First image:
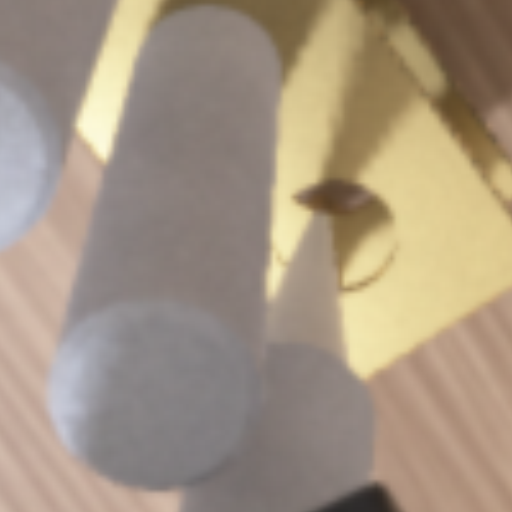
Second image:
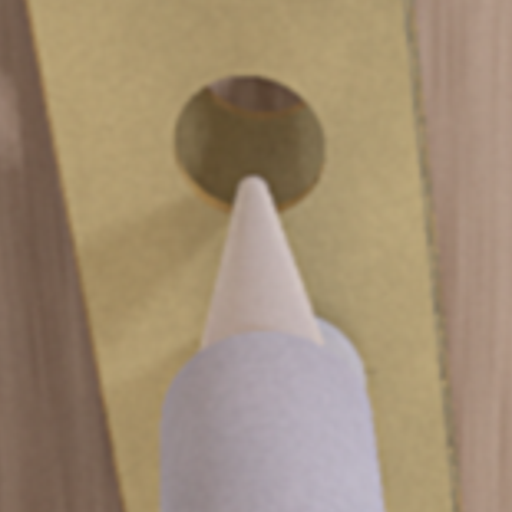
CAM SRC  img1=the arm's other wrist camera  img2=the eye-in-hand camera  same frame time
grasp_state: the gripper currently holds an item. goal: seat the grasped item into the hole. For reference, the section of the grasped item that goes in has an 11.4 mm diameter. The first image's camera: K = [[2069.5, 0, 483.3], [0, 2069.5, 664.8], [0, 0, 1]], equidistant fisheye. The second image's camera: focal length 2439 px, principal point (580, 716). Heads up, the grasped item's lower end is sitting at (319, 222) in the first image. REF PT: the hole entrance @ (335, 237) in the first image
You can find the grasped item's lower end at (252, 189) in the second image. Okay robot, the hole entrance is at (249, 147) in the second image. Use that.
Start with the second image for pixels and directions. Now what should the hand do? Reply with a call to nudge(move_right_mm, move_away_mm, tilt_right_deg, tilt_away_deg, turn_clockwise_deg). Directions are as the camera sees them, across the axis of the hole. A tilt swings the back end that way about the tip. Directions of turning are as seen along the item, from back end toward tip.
nudge(-0.7, -2.9, -4, 0, 0)
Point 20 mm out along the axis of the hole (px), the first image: (336, 318)
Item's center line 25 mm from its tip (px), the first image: (301, 332)
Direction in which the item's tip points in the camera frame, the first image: [-0.01, -0.59, 0.81]
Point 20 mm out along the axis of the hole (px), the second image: (237, 248)
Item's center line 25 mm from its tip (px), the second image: (260, 322)
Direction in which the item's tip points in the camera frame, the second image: [-0.13, -0.58, 0.80]
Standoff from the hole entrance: 1.8 mm
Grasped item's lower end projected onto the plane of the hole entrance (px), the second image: (253, 180)
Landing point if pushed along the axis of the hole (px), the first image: (319, 215)
